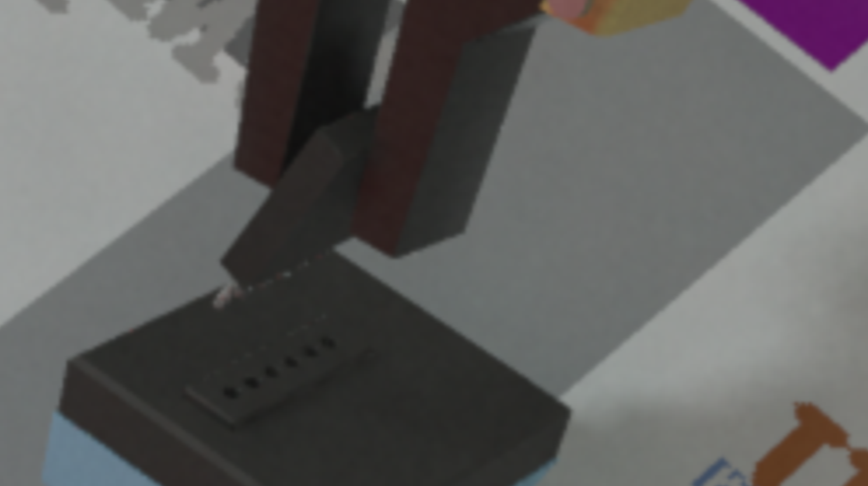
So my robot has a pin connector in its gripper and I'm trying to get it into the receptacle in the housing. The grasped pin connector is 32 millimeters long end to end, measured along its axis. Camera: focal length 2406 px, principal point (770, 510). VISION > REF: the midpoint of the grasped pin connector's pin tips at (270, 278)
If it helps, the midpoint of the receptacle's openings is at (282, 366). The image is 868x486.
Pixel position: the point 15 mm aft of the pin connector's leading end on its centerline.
(327, 204)

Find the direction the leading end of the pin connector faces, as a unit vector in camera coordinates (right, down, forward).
[-0.57, 0.49, 0.66]

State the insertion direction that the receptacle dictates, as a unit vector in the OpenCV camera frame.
[-0.31, 0.75, 0.59]

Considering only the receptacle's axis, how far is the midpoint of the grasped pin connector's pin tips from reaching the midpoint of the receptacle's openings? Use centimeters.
1.12 cm

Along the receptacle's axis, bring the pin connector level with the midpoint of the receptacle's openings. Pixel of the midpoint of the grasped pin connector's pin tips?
(252, 353)

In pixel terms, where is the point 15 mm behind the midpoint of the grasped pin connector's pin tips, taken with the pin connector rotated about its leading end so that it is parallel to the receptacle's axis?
(296, 172)

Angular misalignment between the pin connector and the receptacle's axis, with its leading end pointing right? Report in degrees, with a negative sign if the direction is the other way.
-17

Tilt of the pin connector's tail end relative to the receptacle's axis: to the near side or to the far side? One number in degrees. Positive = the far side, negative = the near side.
-13

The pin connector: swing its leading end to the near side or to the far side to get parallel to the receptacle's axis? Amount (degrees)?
13° to the near side

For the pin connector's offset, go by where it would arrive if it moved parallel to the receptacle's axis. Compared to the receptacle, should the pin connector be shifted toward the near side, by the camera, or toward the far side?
Toward the near side, 1.2 mm.

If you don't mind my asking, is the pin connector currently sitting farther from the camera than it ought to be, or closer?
farther
